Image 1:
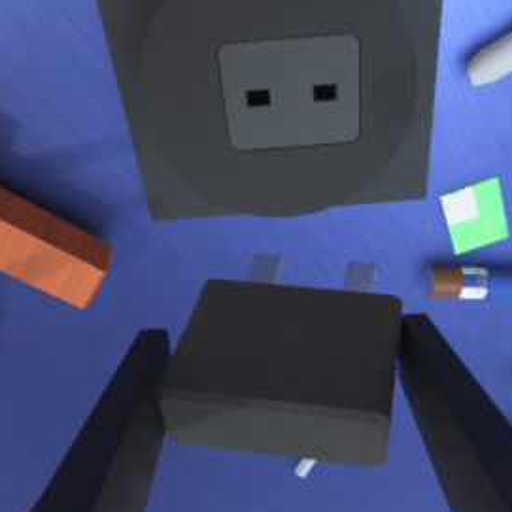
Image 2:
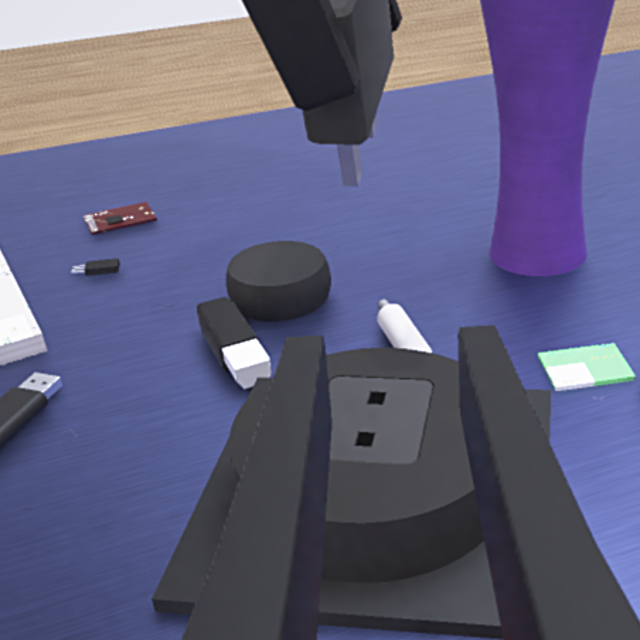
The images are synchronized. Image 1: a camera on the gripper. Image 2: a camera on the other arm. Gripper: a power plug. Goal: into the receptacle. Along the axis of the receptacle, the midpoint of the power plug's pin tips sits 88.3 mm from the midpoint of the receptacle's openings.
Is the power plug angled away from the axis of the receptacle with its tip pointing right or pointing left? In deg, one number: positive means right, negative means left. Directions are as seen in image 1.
13.5
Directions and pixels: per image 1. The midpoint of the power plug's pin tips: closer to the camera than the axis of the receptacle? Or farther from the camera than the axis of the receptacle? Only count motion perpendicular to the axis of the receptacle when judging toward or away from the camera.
Farther
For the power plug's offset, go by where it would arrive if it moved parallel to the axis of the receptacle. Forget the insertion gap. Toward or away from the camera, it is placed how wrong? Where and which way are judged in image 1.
Too far away from the camera
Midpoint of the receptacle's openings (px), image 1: (291, 95)
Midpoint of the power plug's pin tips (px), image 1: (315, 263)
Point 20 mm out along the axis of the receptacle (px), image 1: (295, 122)
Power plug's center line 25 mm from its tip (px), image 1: (296, 334)
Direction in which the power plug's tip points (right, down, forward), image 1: [0.17, -0.69, 0.70]
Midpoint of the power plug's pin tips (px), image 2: (361, 155)
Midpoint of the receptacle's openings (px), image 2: (371, 417)
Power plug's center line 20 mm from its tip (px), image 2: (351, 89)
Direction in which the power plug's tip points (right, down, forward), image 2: [0.07, 0.66, 0.74]
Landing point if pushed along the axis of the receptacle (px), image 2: (381, 416)
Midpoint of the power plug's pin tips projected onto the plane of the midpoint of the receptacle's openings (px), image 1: (295, 105)
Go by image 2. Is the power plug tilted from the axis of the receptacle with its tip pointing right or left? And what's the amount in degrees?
3.0° right
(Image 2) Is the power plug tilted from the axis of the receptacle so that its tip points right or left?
Right
